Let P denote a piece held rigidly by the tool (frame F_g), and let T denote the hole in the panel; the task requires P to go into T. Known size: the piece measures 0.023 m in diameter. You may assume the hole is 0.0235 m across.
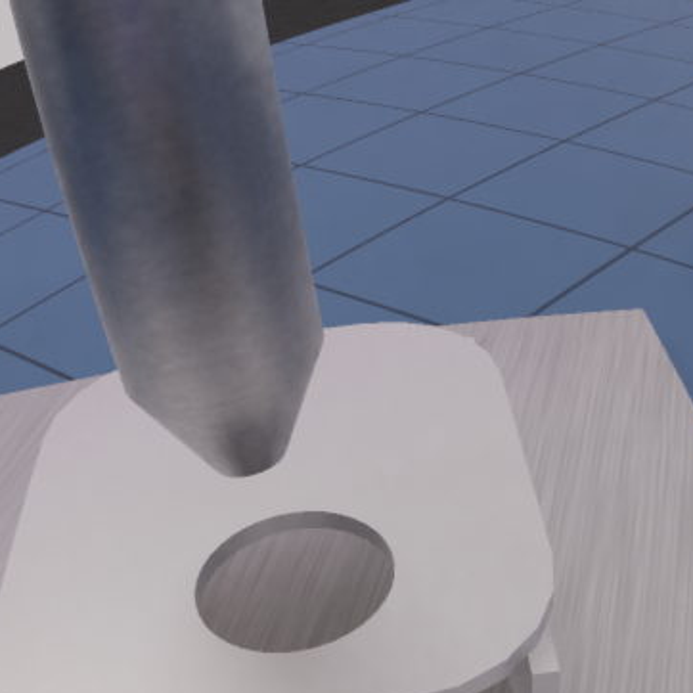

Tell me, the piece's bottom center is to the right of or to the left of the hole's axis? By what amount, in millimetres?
left, 1.9 mm

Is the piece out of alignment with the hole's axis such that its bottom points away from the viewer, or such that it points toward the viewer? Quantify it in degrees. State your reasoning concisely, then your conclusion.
Bottom at [249, 454]
50 mm back along its center line: [145, 41]
If it were straight, that would be at [168, 40]
The difference has a component of 4.2 px away from the viewer
At about 2.05 px/mm, that's 4.2 / 2.05 = 2.0 mm
Its top leans asin(2.0 / 50) = 2° that way, so its bottom points toward the viewer
Final answer: toward, 2 deg

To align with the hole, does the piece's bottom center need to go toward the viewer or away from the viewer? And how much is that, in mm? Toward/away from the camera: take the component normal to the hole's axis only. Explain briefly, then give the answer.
Bottom at [249, 454], hole at [293, 577]
Gap along the axis ≈ 8.9 mm
Pushed straight in, it lands at [262, 511]
Its miss has a component of 70.7 px away from the viewer
Scale that way ≈ 5.39 px/mm
Offset = 70.7 / 5.39 = 13.1 mm
Final answer: toward, 13.1 mm

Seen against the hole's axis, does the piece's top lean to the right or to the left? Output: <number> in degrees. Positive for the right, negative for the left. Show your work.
Bottom at [249, 454]
50 mm back along its center line: [145, 41]
If it were straight, that would be at [168, 40]
The difference has a component of 22.9 px to the left
At about 10.67 px/mm, that's 22.9 / 10.67 = 2.1 mm
Its top leans asin(2.1 / 50) = 2° that way, so its bottom points to the right
Final answer: -2
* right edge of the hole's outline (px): [392, 553]
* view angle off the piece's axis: 57 deg
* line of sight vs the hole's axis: 48 deg
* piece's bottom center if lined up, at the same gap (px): [280, 517]
